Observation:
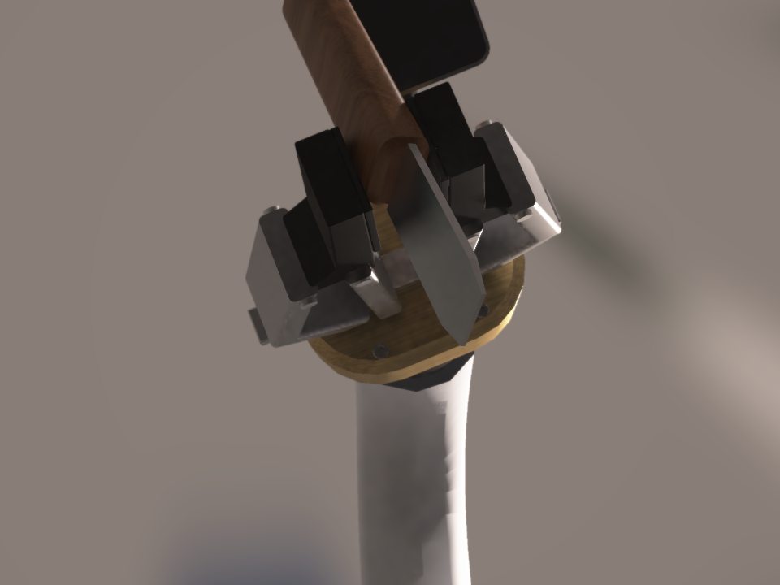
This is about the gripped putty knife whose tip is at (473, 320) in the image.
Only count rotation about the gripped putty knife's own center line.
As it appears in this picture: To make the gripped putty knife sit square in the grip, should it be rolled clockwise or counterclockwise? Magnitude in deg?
counterclockwise, 30°
